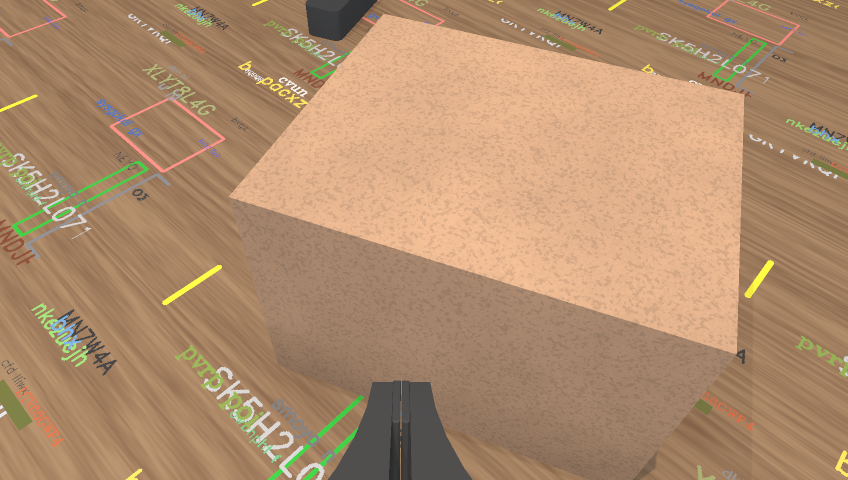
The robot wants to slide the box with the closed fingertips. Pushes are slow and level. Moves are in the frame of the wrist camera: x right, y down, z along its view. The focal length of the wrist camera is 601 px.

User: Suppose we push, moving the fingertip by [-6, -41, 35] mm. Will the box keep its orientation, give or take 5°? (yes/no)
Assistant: no

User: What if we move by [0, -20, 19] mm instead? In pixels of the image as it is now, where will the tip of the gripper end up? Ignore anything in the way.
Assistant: [404, 309]
